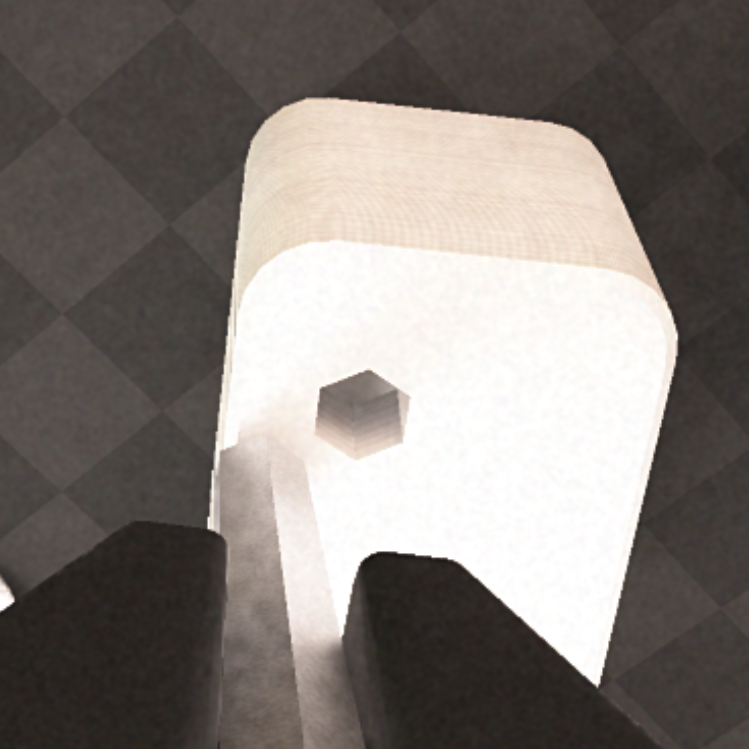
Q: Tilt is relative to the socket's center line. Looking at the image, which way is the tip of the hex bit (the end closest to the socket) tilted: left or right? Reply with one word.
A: left
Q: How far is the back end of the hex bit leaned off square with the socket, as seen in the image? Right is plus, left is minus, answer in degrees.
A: 2°
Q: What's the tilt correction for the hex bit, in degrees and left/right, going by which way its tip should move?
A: 2° right
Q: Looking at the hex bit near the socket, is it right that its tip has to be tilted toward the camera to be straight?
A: Yes
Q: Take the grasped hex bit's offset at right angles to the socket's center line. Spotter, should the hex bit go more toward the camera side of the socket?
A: Yes
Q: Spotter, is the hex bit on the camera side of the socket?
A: No
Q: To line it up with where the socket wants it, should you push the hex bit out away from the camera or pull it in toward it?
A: Pull in
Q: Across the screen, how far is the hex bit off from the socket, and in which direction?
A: 8.8 mm to the left
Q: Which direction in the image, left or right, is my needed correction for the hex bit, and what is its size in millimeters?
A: Right, 8.8 mm
